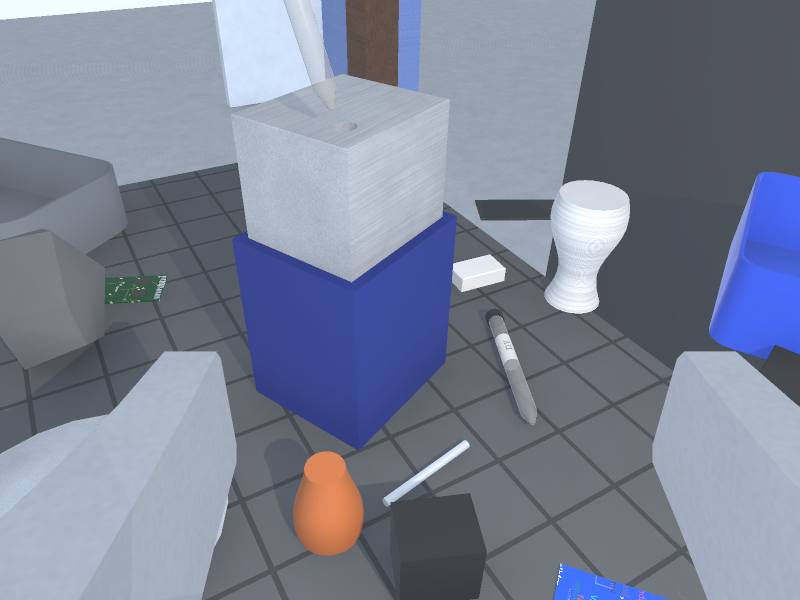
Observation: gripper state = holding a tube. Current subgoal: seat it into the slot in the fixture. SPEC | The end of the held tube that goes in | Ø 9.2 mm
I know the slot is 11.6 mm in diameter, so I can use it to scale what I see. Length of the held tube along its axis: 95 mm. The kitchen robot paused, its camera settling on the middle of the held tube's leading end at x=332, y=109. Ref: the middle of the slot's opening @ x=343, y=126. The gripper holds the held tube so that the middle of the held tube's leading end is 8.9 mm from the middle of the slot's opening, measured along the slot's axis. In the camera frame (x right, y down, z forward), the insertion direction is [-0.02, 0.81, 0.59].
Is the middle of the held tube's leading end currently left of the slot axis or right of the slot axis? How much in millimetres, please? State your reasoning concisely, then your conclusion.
Tip at x=332, y=109, slot at x=343, y=126
Gap along the axis ≈ 8.9 mm
Pushed straight in, it lands at x=333, y=131
Its miss has a component of 10.4 px left
Scale that way ≈ 2.48 px/mm
Offset = 10.4 / 2.48 = 4.2 mm
Answer: 4.2 mm left

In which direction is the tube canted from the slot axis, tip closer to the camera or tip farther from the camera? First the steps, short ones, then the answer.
If it were straight, the tube would be seen about 71° from end-on
It's seen about 84° from end-on
Its tail end leans 84 - 71 = 13° farther from the camera, so its tip points closer to the camera
Answer: closer

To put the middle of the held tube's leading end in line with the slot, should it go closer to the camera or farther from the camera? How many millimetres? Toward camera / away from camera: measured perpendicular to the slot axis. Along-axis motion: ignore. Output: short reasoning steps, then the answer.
Tip at x=332, y=109, slot at x=343, y=126
Gap along the axis ≈ 8.9 mm
Pushed straight in, it lands at x=333, y=131
Its miss has a component of 5.2 px closer to the camera
Scale that way ≈ 0.9 px/mm
Offset = 5.2 / 0.9 = 5.8 mm
Answer: 5.8 mm farther
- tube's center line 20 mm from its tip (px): x=315, y=57
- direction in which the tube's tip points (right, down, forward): [0.28, 0.87, 0.40]
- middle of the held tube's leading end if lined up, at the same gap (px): x=342, y=104
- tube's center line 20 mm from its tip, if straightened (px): x=329, y=56
